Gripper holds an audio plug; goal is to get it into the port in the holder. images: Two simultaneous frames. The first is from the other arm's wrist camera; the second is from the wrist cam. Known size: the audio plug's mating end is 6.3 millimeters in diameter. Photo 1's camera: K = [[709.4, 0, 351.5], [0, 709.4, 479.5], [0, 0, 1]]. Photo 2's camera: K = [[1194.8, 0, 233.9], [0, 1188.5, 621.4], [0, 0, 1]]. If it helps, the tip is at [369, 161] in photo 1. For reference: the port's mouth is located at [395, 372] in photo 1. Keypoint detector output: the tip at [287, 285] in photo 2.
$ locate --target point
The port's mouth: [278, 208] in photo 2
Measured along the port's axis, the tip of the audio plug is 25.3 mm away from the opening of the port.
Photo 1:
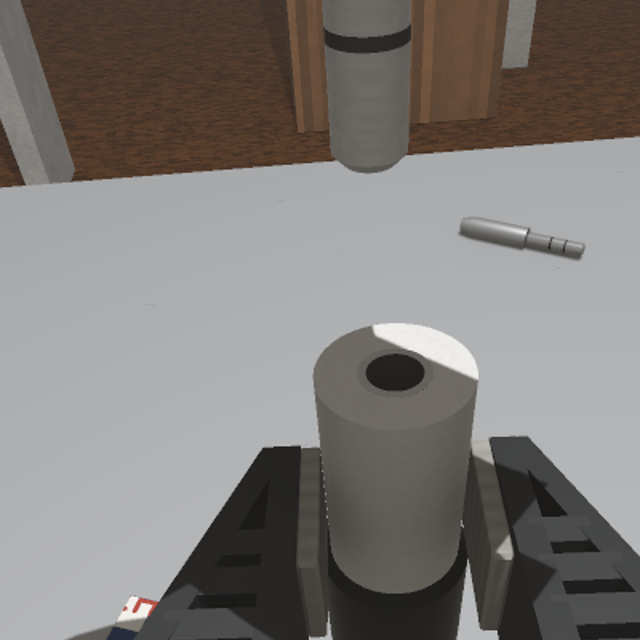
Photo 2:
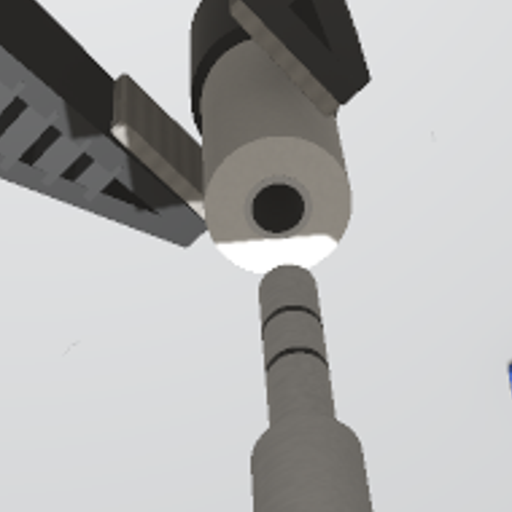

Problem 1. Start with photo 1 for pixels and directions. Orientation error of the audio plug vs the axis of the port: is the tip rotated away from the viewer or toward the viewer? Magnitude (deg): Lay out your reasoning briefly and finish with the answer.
Tip at [369, 161]
10 mm back along its center line: [367, 23]
If it were straight, that would be at [366, 23]
The difference has a component of 0.1 px away from the viewer
At about 4.32 px/mm, that's 0.1 / 4.32 = 0.0 mm
Its tail end leans asin(0.0 / 10) = 0° that way
Final answer: 0°
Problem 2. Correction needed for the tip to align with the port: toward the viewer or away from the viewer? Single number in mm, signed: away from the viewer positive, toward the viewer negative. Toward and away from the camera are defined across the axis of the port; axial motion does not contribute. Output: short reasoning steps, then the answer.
Photo 1: tip at [369, 161], port at [395, 372]
Photo 2: tip at [287, 285], port at [278, 208]
Let g be the gap along the axis, d the offset away from photo 1's camera, and s the offset to the right in photo 1
s ≈ -2.2 mm
In photo 1 it looks 17.3 mm out along the axis: 0.77 g + 0.64 d + 0.01 s = 17.3
In photo 2 it looks 0.0 mm across the axis (right is positive): 0.55 d - 0.84 s = 0.0
Solving: g = 25.3 mm, d = -3.4 mm
Final answer: +3.4
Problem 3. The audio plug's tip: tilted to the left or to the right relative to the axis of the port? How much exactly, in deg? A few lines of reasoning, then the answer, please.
Tip at [369, 161]
10 mm back along its center line: [367, 23]
If it were straight, that would be at [366, 23]
The difference has a component of 0.6 px to the right
At about 13.79 px/mm, that's 0.6 / 13.79 = 0.0 mm
Its tail end leans asin(0.0 / 10) = 0° that way
Final answer: 0°
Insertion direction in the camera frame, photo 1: [0.04, 0.67, 0.74]
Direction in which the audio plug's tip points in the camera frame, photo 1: [0.04, 0.67, 0.74]
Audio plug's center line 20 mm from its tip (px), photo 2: [299, 395]
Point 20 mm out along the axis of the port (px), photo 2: [287, 292]
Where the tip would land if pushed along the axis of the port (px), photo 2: [274, 177]
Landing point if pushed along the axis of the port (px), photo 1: [375, 392]
